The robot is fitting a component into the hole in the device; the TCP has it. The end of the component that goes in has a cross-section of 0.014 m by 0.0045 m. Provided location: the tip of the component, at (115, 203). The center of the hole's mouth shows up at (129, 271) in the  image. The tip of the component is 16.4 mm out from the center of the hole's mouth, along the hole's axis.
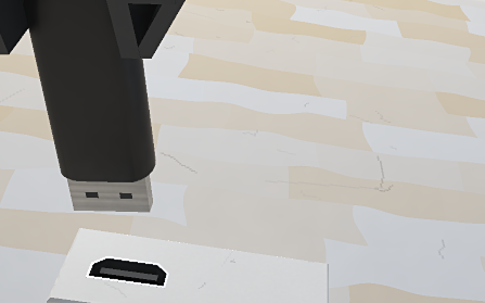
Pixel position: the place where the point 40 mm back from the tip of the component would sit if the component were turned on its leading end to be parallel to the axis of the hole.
(129, 16)
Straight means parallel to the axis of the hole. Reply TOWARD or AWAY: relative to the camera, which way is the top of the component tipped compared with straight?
TOWARD
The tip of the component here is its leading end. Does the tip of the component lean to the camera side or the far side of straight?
It leans to the far side, by 1.9°.
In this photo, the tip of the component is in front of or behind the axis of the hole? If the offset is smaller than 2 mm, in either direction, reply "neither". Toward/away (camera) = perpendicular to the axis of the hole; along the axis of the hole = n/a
neither
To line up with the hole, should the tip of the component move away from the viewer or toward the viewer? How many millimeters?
toward, 1 mm
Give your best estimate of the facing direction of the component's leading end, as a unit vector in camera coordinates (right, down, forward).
[-0.03, 0.86, 0.51]
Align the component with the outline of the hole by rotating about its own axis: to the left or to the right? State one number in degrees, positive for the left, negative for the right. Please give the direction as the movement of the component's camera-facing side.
0.0
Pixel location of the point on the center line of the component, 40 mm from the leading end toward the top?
(83, 19)
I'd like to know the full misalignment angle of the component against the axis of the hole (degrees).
10.3°
